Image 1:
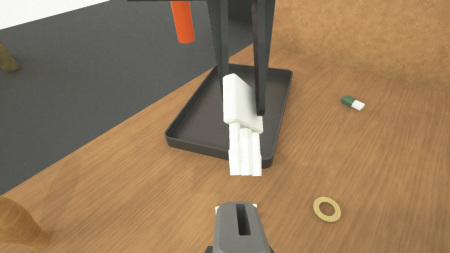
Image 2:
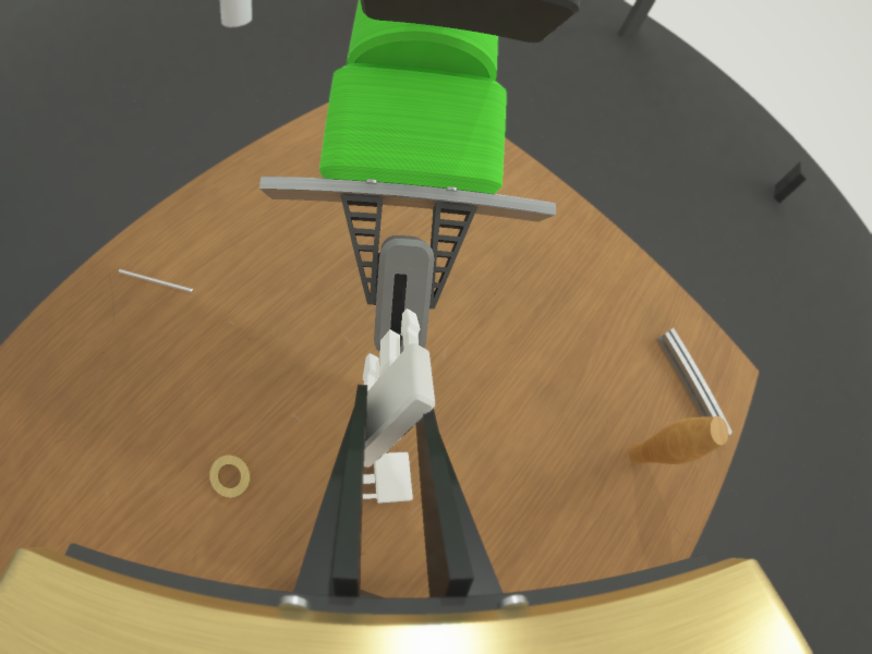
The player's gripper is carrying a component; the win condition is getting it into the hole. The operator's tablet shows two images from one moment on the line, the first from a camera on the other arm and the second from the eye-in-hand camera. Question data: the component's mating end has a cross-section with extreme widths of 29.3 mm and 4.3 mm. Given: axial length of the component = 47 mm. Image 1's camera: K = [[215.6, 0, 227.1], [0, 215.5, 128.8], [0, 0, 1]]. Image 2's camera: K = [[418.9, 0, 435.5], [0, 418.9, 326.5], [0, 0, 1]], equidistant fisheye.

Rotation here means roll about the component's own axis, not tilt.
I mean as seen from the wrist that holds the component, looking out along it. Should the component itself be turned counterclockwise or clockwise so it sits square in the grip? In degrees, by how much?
31° counterclockwise

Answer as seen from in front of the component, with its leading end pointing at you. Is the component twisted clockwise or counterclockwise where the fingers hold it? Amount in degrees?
31° counterclockwise
